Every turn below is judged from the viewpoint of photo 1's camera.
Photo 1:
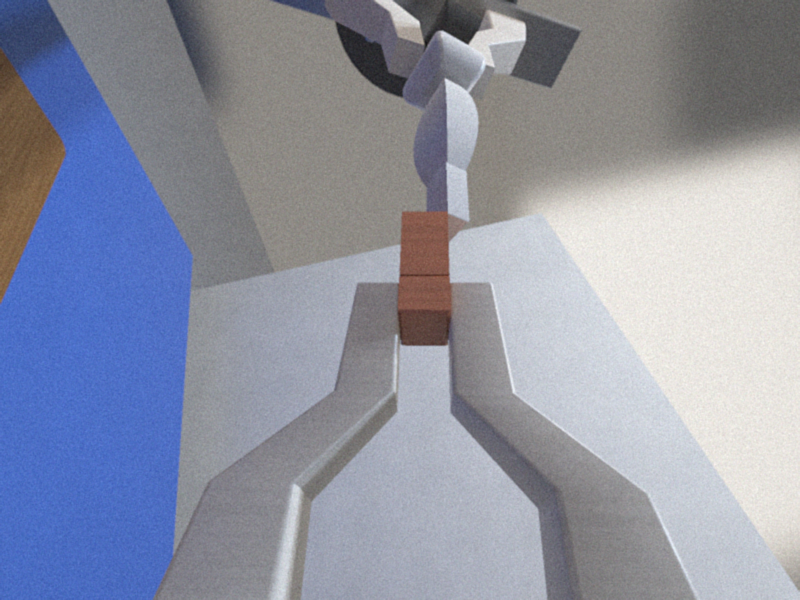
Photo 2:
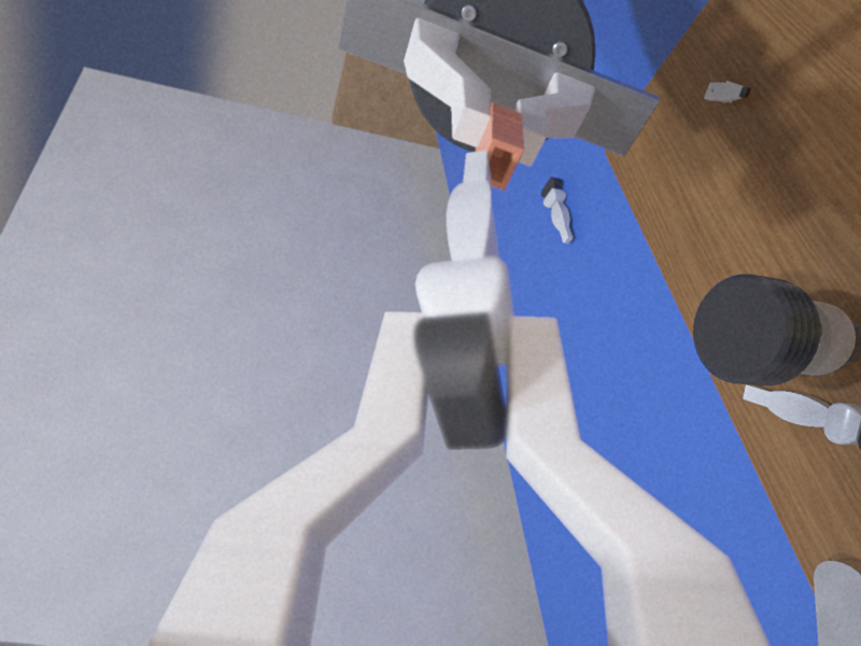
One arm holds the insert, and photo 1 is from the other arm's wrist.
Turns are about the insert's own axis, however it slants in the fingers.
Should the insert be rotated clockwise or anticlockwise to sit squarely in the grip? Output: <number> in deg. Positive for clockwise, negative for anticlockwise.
-10.5
